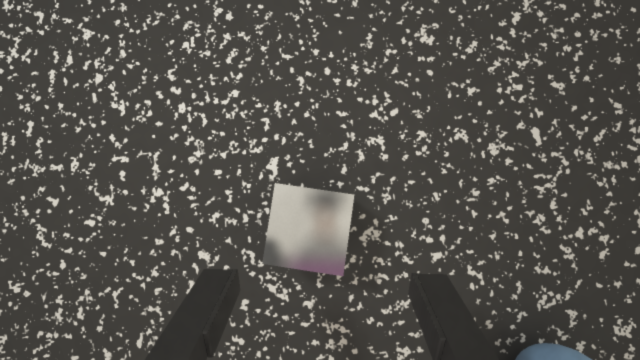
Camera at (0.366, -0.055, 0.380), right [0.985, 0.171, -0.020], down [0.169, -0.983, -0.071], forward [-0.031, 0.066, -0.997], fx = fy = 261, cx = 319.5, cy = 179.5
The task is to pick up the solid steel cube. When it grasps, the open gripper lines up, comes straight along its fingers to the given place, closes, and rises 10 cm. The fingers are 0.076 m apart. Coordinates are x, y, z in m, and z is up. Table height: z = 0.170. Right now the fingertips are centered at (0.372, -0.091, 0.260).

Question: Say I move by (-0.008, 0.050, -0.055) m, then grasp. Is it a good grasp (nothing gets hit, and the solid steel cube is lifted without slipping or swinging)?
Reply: No.
